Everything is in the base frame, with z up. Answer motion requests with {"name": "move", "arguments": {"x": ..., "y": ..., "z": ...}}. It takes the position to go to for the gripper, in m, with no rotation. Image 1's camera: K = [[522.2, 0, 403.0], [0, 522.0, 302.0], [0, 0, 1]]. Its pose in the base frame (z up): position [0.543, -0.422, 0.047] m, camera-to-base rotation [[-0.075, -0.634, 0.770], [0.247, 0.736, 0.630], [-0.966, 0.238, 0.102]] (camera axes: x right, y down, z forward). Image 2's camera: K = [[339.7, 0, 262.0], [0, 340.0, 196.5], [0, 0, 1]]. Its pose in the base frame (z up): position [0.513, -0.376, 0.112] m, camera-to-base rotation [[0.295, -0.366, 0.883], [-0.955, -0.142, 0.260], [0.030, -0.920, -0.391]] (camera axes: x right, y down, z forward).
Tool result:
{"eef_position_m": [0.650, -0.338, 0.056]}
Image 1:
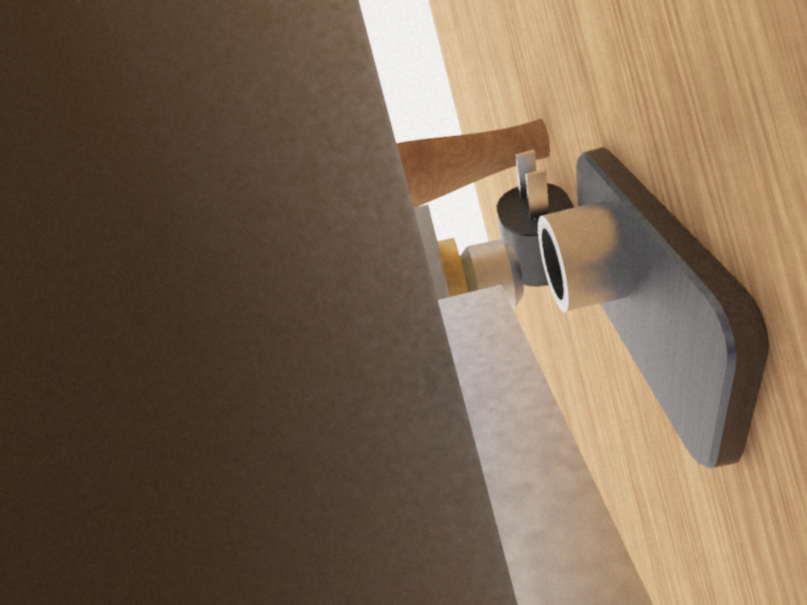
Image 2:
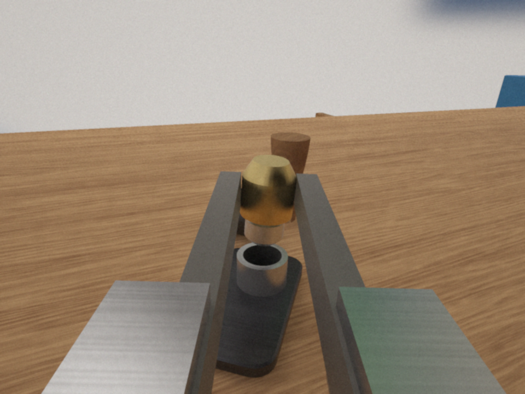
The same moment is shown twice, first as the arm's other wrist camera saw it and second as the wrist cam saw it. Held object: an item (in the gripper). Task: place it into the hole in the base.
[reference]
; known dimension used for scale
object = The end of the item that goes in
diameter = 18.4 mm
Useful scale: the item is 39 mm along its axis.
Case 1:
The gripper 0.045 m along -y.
{"name": "move", "arguments": {"x": 0.650, "y": -0.383, "z": 0.056}}

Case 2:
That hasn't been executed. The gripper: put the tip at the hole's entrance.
{"name": "move", "arguments": {"x": 0.650, "y": -0.338, "z": 0.047}}
